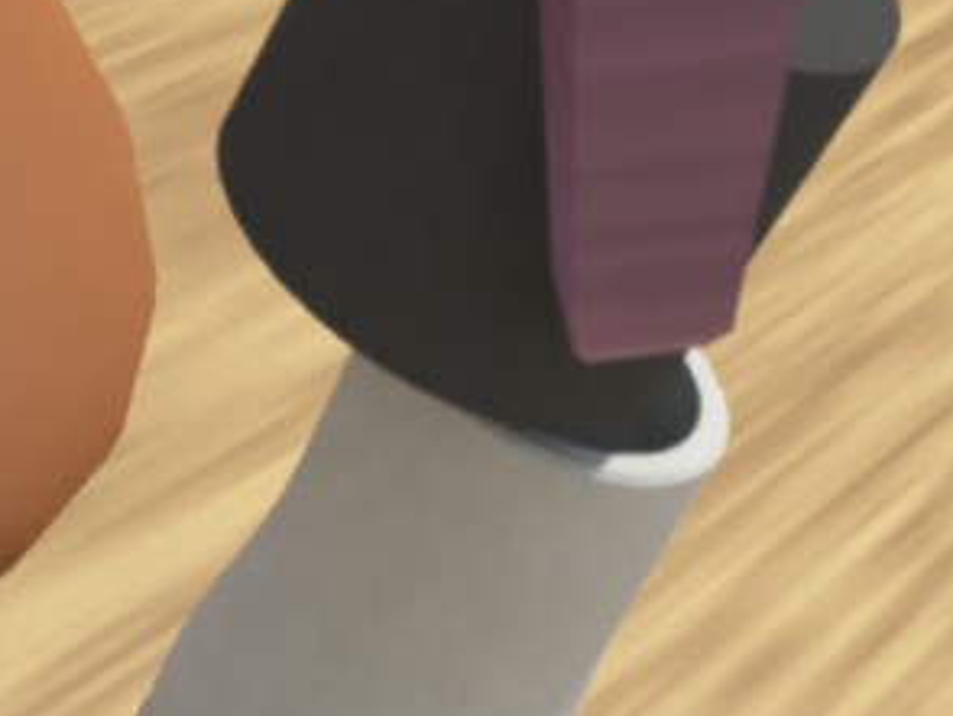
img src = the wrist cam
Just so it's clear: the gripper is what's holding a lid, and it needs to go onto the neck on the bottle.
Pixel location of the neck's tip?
(562, 349)
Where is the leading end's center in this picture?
(445, 257)
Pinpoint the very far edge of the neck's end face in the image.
(602, 264)
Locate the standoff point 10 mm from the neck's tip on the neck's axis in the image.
(659, 166)
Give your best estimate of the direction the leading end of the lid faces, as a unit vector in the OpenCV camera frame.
[-0.47, 0.58, 0.66]
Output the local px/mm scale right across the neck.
22.3
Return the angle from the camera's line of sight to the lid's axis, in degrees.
62°
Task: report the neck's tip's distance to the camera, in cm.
15.3 cm
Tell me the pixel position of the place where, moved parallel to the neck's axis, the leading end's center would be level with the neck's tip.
(423, 301)
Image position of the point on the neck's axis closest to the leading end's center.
(585, 307)
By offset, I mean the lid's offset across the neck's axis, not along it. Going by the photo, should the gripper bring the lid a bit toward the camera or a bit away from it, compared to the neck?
A bit away from the camera, 2.1 mm.
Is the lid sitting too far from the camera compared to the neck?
No
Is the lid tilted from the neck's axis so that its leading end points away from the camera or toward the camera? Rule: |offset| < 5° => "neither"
neither
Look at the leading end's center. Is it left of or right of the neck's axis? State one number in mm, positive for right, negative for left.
-6.5
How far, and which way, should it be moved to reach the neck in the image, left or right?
6.5 mm right
